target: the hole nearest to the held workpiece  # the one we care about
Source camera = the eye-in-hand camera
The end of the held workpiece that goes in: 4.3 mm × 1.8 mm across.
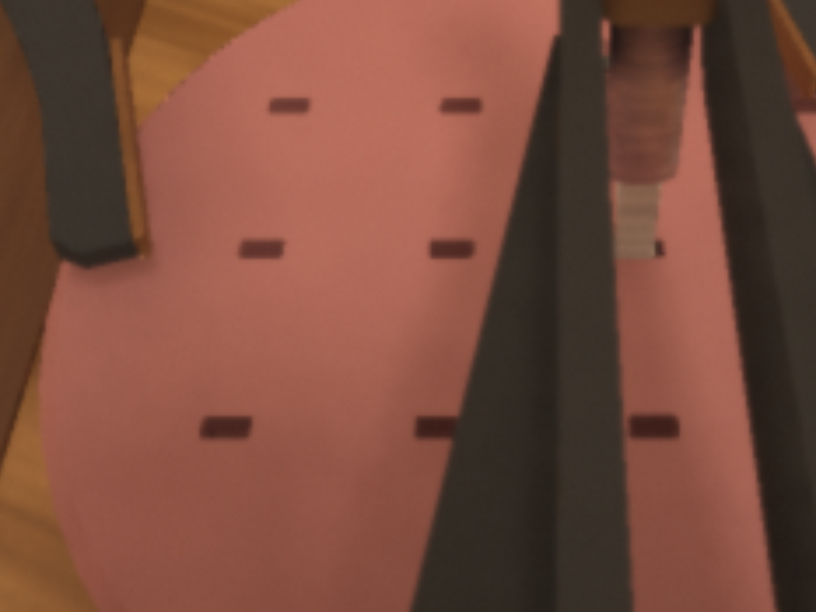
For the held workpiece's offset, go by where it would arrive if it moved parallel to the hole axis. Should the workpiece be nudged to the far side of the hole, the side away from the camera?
Yes
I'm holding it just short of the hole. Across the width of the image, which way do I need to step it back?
To the right.
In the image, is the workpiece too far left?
Yes
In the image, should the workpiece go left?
No
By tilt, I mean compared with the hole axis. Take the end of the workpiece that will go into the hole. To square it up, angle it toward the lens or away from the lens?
Away from the lens
